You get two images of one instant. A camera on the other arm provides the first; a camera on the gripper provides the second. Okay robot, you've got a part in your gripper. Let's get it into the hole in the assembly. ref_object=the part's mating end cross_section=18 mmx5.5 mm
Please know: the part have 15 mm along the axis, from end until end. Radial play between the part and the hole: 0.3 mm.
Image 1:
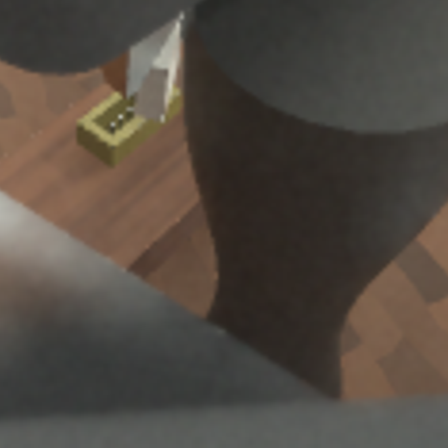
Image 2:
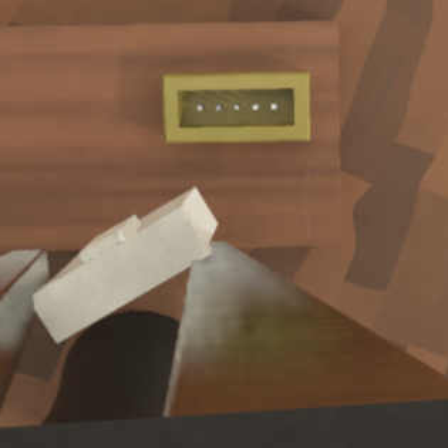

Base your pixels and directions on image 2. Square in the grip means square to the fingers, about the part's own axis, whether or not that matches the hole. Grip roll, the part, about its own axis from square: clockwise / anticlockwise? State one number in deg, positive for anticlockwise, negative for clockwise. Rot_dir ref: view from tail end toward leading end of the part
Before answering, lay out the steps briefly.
Across its leading end, its midline runs from (135, 221) to (158, 257)
Square in the fingers, that would run from (145, 218) to (147, 260)
So it's rolled about 29° anticlockwise
=> 29
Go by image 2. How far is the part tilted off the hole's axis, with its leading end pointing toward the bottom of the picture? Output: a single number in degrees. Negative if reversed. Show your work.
Leading end at (146, 239)
10 mm back along its center line: (128, 263)
If it were straight, that would be at (128, 263)
The difference has a component of 0.2 px toward the bottom of the picture
At about 8.54 px/mm, that's 0.2 / 8.54 = 0.0 mm
Its tail end leans asin(0.0 / 10) = 0° that way
=> 0
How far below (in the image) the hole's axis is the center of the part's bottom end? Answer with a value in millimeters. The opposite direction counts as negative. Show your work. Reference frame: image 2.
Leading end at (146, 239), hole at (236, 108)
Gap along the axis ≈ 23.9 mm
Pushed straight in, it lands at (177, 200)
Its miss has a component of 92.5 px toward the bottom of the picture
Scale that way ≈ 6.18 px/mm
Offset = 92.5 / 6.18 = 15.0 mm
=> 15.0
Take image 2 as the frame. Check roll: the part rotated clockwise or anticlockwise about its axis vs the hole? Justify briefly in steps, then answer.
Across its leading end, its midline runs from (135, 221) to (158, 257)
Matched to the hole, that would run from (145, 218) to (147, 260)
So it's rolled about 30° anticlockwise
=> Anticlockwise
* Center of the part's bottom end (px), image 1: (157, 86)
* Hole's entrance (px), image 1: (130, 105)
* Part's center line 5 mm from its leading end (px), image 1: (159, 67)
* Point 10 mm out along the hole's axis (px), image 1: (131, 73)
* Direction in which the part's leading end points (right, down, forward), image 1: [-0.01, 0.74, 0.67]
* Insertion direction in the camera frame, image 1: [-0.01, 0.74, 0.67]
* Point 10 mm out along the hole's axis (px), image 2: (230, 113)
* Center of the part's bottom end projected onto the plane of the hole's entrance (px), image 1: (151, 166)
